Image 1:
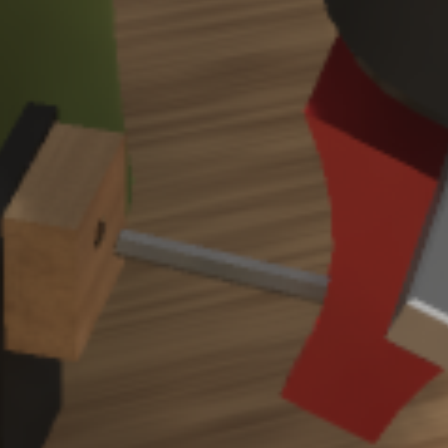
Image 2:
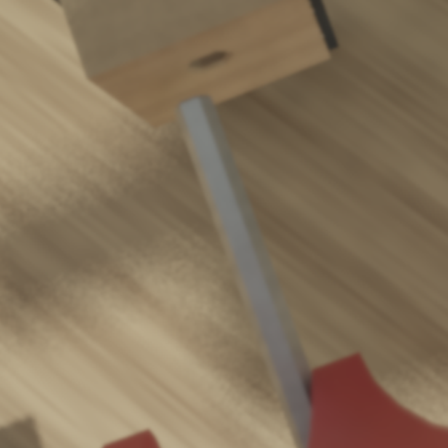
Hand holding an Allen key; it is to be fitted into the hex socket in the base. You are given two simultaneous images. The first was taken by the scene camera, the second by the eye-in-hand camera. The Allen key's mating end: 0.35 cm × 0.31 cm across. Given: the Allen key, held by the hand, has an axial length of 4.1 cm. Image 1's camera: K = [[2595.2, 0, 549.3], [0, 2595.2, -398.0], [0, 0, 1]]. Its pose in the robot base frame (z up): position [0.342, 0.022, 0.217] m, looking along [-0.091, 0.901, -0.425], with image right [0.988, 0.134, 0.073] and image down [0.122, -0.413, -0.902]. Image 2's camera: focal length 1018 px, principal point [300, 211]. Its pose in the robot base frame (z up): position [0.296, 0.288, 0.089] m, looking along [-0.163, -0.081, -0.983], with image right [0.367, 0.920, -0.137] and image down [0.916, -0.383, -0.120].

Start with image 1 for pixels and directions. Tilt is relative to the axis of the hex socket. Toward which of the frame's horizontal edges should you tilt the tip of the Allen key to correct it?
Toward the bottom edge
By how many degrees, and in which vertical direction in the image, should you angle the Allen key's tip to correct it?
3° down
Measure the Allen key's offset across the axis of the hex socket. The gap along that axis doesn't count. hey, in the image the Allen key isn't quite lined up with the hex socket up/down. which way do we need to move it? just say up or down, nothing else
up
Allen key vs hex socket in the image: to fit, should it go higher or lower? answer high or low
high
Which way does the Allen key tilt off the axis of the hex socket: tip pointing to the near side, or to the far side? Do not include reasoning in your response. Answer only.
near side
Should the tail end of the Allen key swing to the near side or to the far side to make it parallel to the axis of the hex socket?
near side
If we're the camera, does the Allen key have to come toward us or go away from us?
away from us
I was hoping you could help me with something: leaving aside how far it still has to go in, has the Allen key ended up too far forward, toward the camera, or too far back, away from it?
forward
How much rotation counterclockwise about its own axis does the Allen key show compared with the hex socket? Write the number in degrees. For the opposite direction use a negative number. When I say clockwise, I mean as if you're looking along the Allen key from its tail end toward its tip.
0
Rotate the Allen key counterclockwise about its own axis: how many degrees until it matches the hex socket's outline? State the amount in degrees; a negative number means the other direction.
0
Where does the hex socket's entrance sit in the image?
[100, 232]
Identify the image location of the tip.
[118, 242]
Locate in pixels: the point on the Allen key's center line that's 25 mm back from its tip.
[310, 287]
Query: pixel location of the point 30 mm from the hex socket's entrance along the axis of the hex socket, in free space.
[331, 271]
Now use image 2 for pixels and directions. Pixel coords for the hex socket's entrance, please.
[209, 62]
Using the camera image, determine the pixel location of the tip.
[191, 101]
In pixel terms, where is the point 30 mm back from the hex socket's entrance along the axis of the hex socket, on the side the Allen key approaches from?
[324, 376]
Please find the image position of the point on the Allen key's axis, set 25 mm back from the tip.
[287, 366]
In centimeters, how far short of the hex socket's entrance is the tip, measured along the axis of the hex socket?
0.31 cm
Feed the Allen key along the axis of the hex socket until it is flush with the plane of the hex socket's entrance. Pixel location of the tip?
[180, 69]
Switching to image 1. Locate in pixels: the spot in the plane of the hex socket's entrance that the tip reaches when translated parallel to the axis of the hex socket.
[93, 238]
